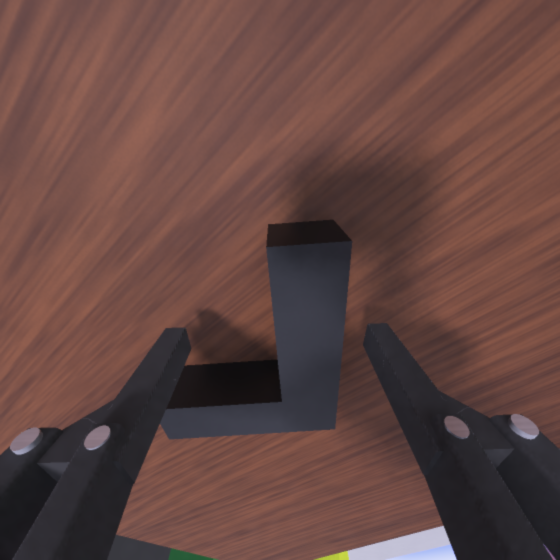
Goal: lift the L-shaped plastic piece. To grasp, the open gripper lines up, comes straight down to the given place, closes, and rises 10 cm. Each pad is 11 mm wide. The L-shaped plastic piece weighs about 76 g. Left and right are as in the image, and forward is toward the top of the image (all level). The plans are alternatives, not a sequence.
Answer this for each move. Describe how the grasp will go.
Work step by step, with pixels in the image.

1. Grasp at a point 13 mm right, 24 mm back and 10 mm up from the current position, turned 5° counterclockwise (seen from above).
Open fingertips: [226, 405] and [396, 392]
Their height above the table: 28 mm
Way in: clear.
Between the pads: nothing. They close 4 mm short of it.
Answer: The fingers miss it, and close on air.

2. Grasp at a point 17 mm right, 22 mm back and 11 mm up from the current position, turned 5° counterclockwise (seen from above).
Open fingertips: [235, 407] and [409, 393]
Their height above the table: 30 mm
Way in: clear.
Between the pads: nothing. They close 6 mm short of it.
Answer: The fingers miss it, and close on air.

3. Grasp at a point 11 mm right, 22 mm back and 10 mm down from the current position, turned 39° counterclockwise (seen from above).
Open fingertips: [248, 387] and [364, 320]
Their height above the table: 8 mm
Way in: a finger hits the L-shaped plastic piece at [242, 428].
Answer: A finger hits the L-shaped plastic piece on the way in.

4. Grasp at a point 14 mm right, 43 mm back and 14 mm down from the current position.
Open fingertips: [239, 381] and [367, 377]
Their height above the table: 5 mm
Way in: a finger hits the L-shaped plastic piece at [220, 424].
Answer: A finger hits the L-shaped plastic piece on the way in.
